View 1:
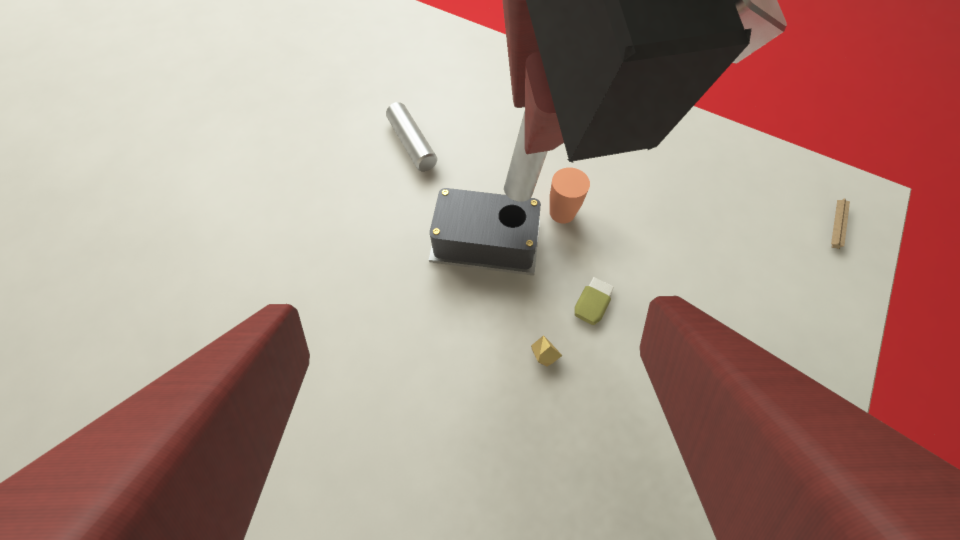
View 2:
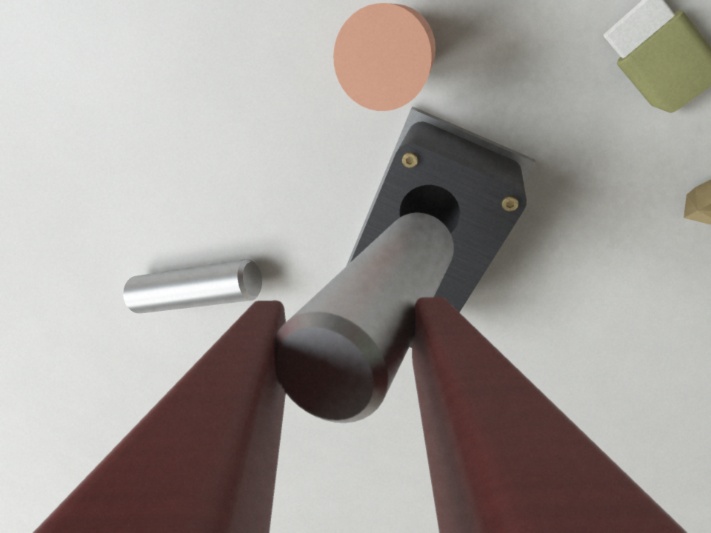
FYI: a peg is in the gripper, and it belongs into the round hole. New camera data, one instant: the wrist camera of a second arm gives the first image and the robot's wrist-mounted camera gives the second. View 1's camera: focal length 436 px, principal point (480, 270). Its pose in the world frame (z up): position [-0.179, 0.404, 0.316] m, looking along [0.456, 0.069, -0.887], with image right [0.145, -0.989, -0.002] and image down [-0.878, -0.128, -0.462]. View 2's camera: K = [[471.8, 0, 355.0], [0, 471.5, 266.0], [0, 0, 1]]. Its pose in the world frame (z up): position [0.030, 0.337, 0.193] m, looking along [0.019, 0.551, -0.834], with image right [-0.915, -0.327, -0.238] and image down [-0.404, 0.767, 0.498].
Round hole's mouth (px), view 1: (512, 216)
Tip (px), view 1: (517, 192)
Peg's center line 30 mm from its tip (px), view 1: (527, 160)
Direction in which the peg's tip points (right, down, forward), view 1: [-0.15, 0.57, 0.81]
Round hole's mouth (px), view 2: (429, 213)
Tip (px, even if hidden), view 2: (419, 245)
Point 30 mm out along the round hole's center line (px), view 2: (419, 252)
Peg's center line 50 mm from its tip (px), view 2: (371, 310)
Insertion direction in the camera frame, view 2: [0.24, -0.50, 0.83]
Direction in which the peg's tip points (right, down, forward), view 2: [0.33, -0.32, 0.89]
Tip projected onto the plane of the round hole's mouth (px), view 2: (429, 208)
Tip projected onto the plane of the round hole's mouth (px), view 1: (514, 215)
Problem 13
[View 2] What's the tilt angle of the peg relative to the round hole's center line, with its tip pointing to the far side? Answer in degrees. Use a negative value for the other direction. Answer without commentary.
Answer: 9
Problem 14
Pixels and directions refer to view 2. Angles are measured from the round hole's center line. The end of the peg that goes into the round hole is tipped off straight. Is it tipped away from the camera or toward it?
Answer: away
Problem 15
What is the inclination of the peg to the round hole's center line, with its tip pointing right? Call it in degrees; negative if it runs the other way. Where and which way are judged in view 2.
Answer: 7
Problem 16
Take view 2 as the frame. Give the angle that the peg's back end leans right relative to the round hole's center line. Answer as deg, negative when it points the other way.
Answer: -7
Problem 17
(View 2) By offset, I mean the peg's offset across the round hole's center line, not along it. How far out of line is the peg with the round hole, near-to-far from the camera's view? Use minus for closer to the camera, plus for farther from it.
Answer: -2.0 mm
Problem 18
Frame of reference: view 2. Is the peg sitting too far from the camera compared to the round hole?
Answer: No
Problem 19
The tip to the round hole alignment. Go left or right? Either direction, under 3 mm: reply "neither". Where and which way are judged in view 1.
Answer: neither
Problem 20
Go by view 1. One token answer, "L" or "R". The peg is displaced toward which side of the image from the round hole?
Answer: R
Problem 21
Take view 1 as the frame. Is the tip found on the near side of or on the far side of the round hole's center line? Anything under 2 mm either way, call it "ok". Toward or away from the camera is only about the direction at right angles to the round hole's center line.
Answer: ok
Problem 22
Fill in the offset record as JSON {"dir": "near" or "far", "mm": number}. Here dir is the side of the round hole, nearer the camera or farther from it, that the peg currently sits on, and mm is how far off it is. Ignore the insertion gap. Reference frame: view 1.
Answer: {"dir": "far", "mm": 0.7}
